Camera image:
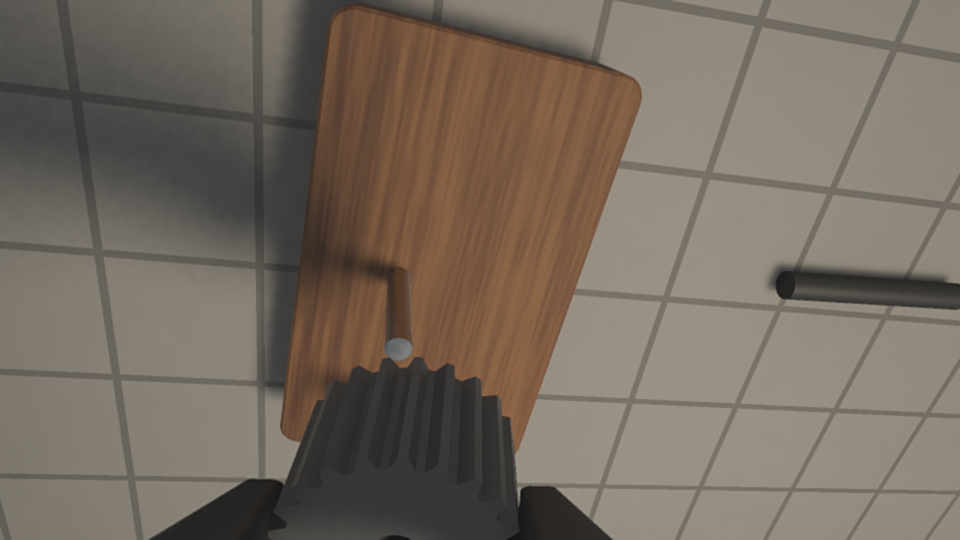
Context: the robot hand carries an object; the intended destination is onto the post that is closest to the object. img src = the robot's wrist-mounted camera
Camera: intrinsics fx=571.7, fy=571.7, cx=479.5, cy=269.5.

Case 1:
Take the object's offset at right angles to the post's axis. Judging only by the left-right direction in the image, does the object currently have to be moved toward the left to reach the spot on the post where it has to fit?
Yes
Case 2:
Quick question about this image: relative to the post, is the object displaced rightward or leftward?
It's displaced rightward.
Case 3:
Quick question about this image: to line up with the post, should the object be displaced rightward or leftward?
It should be displaced leftward.
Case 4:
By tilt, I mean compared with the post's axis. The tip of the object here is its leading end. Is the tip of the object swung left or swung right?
It's swung right.
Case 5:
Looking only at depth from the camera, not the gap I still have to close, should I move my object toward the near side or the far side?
Toward the far side.
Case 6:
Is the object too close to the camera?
Yes.
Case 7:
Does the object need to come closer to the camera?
No.
